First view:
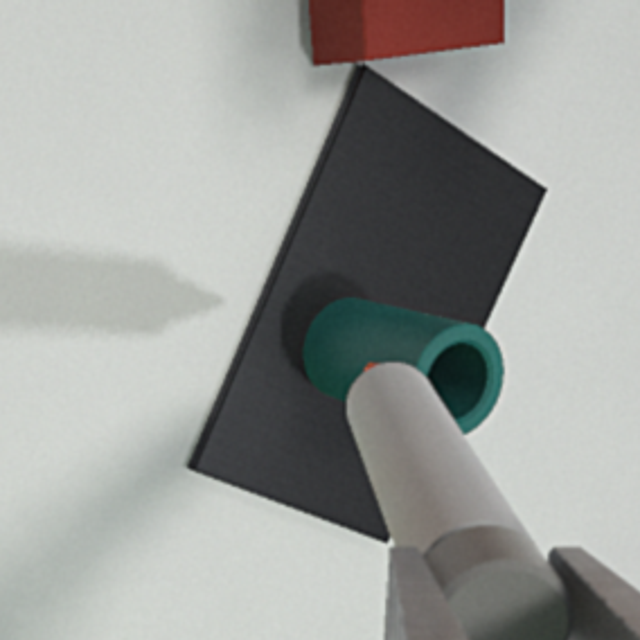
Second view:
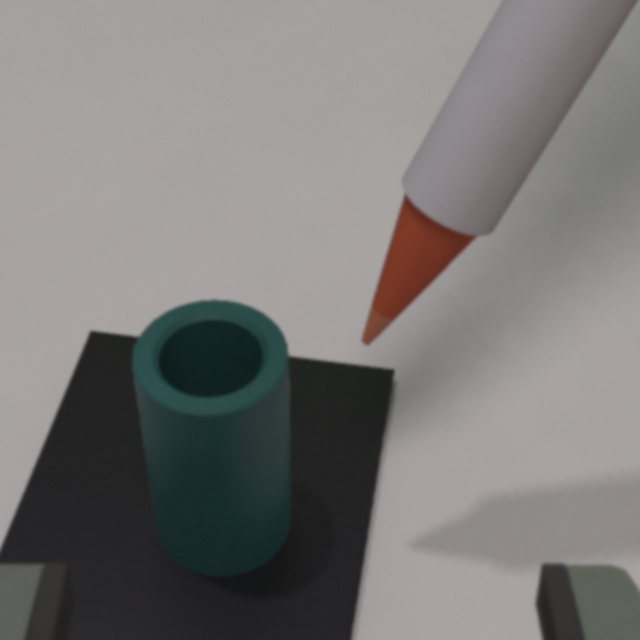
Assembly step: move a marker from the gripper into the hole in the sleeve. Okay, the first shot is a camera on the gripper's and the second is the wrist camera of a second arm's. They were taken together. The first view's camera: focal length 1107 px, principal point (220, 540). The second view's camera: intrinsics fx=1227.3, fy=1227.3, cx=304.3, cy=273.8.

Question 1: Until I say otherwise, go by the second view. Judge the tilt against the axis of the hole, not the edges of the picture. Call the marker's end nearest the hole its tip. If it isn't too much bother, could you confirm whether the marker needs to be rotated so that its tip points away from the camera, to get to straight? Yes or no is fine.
Yes

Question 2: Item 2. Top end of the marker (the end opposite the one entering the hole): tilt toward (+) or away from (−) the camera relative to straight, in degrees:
-10°

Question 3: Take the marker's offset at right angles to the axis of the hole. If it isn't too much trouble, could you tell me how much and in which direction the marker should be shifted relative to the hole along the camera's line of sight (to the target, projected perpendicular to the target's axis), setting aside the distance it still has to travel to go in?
1 mm toward the camera

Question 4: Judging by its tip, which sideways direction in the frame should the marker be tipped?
Right

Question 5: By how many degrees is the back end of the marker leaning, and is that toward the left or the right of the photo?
25°, toward the right.

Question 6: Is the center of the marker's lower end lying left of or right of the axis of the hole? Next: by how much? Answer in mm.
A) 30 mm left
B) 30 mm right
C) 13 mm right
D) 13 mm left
B

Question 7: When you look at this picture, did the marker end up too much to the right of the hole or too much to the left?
right

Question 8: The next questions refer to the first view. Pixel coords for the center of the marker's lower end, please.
(370, 366)

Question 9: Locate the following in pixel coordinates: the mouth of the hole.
(459, 382)

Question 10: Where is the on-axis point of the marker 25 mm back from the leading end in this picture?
(384, 394)

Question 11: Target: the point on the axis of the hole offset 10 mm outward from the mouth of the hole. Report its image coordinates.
(484, 390)

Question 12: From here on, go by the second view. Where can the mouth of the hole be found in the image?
(210, 353)

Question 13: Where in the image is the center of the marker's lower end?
(365, 342)

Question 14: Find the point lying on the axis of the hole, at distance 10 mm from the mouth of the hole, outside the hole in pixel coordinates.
(207, 316)

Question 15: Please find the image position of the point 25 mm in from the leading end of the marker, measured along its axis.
(426, 240)

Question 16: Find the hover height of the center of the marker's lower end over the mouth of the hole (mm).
2

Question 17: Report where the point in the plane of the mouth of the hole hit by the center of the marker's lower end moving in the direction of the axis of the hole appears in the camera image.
(365, 348)

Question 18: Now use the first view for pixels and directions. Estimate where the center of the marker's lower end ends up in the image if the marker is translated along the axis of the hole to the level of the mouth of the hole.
(367, 365)
